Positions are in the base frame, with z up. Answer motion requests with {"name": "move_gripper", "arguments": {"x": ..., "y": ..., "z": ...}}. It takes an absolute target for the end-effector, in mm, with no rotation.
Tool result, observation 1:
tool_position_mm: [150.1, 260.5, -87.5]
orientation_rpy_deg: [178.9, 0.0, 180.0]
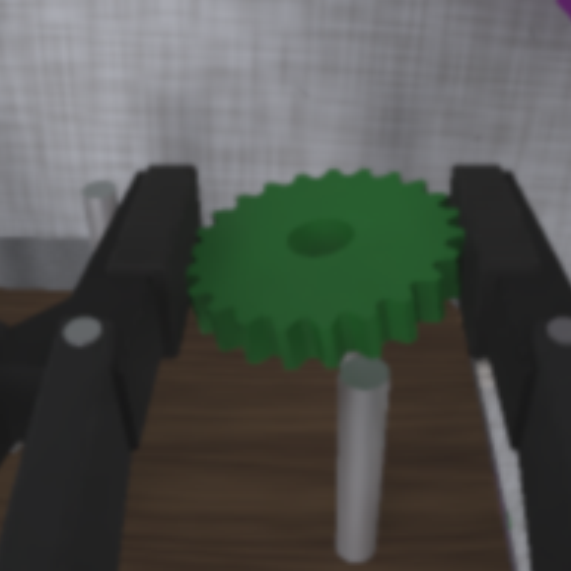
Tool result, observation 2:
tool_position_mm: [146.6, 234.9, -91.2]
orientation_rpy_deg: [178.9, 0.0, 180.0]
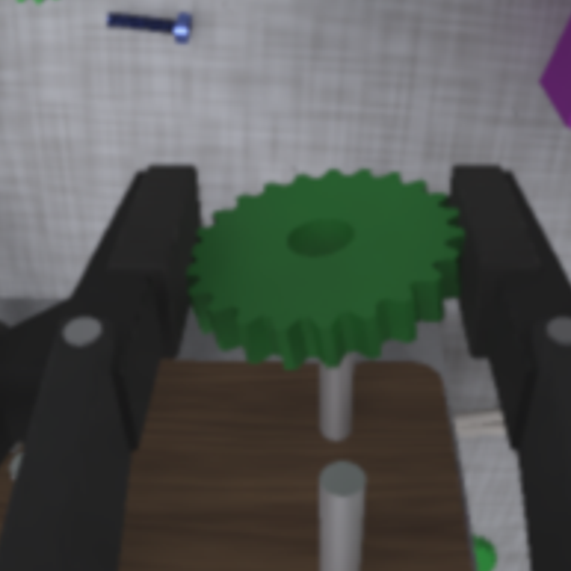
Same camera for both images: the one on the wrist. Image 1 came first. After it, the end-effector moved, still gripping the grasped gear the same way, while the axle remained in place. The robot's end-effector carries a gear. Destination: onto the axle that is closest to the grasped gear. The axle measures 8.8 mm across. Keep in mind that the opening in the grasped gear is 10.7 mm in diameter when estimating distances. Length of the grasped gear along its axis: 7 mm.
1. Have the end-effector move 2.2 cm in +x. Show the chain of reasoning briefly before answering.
Now at [146.6, 234.9, -91.2]
Move by [22.0, 0.0, 0.0]
x: 146.6 + 22.0 = 168.6
y: 234.9 + 0.0 = 234.9
z: -91.2 + 0.0 = -91.2
Answer: {"name": "move_gripper", "arguments": {"x": 168.6, "y": 234.9, "z": -91.2}}
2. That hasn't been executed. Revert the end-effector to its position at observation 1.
{"name": "move_gripper", "arguments": {"x": 150.1, "y": 260.5, "z": -87.5}}
